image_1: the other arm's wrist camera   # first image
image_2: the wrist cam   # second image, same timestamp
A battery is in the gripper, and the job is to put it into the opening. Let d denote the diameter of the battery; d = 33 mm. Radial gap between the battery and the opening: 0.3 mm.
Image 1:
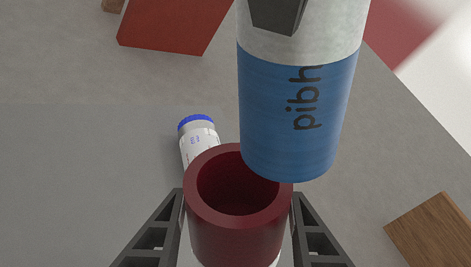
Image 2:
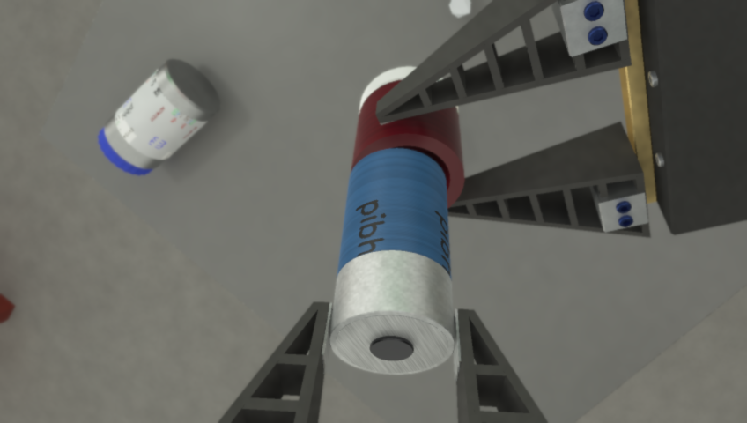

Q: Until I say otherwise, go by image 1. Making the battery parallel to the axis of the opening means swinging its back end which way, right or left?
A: Right

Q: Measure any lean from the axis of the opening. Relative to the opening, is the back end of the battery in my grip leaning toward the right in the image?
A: No

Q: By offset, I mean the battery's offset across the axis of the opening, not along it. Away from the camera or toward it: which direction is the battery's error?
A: Toward the camera.

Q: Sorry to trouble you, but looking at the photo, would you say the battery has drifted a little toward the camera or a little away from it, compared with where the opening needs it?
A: toward

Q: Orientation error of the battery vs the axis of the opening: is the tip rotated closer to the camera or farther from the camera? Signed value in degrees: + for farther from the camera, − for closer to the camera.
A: -1

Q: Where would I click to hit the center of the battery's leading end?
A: [287, 148]

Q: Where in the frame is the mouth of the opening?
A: [238, 180]

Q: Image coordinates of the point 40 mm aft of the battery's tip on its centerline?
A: [296, 41]

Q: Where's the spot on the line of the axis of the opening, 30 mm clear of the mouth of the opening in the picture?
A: [239, 123]

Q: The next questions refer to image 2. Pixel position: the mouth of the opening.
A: [407, 180]

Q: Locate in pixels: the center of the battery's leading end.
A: [397, 185]

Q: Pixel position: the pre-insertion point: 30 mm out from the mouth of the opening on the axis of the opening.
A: [405, 236]

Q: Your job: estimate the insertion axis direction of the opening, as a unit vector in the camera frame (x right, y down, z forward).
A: [0.05, -0.70, 0.72]

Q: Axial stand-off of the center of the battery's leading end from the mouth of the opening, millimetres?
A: 22.3 mm

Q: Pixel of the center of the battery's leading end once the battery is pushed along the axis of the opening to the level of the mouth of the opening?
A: [399, 145]

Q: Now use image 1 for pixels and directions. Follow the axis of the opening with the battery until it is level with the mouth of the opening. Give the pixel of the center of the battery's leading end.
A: [280, 188]
